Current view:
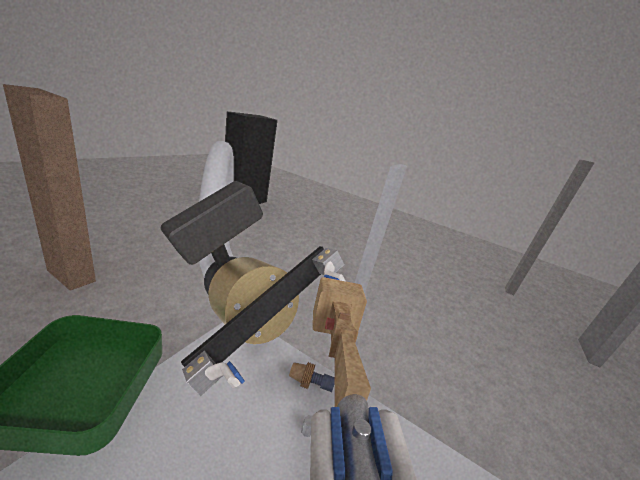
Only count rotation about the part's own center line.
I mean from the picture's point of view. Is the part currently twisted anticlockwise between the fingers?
no
